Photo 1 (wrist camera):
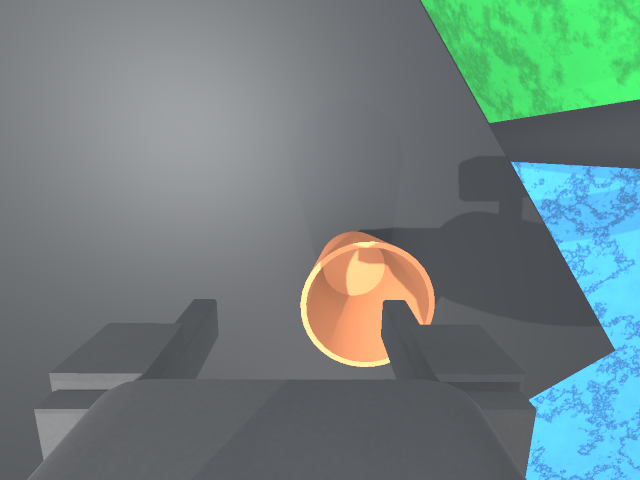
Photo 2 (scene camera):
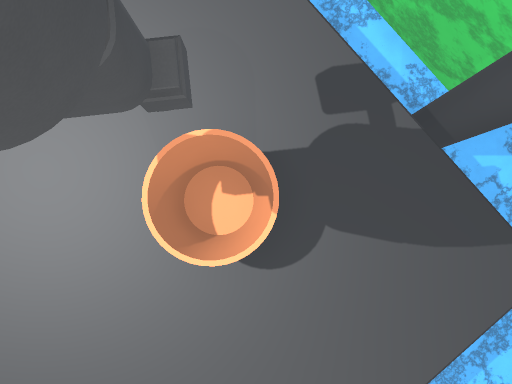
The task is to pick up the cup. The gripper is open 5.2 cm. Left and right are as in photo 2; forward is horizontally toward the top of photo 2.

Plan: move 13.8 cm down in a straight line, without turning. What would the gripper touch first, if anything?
The cup
